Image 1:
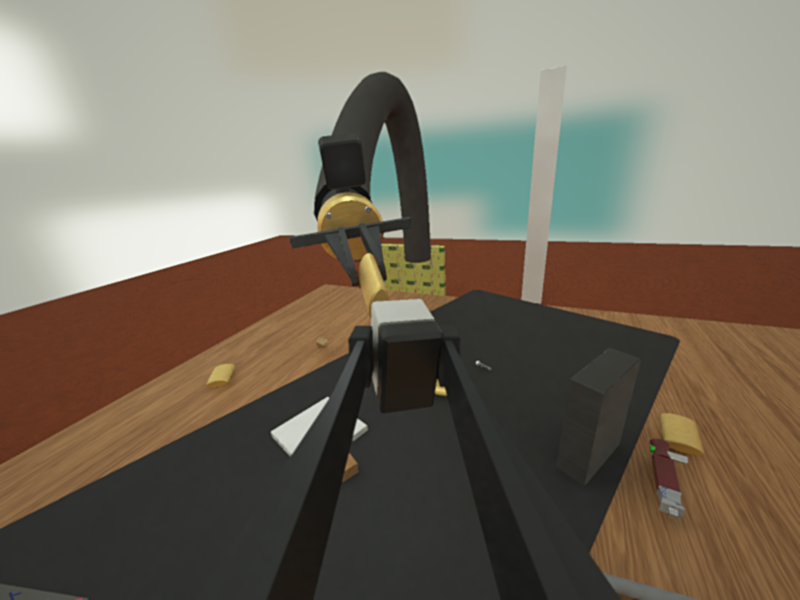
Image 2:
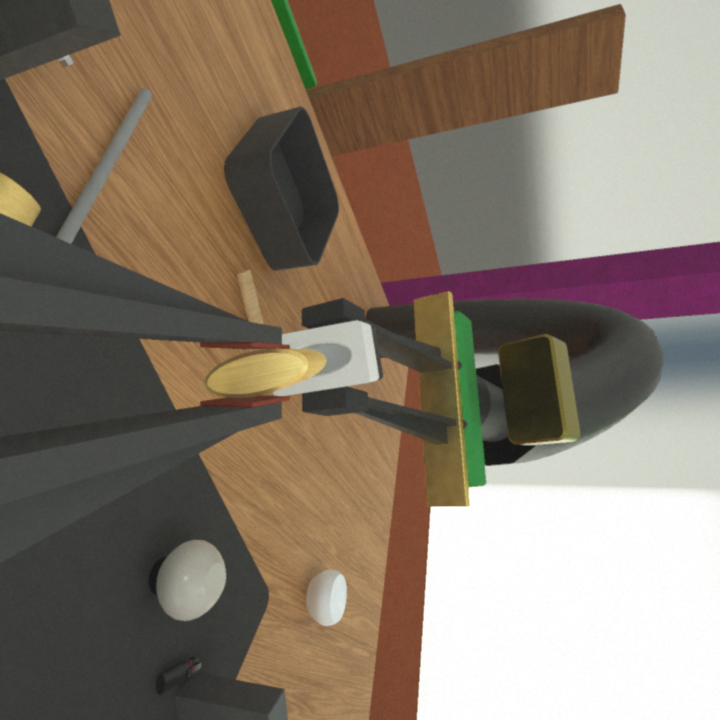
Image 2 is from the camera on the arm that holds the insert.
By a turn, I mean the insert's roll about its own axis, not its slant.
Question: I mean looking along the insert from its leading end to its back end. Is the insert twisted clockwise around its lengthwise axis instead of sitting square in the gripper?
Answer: yes
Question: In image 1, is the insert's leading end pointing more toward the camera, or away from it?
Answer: toward
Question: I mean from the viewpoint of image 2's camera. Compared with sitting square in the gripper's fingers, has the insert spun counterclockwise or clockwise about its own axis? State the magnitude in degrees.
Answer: 12° counterclockwise
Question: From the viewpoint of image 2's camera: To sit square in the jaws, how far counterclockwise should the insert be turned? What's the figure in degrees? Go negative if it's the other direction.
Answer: -12
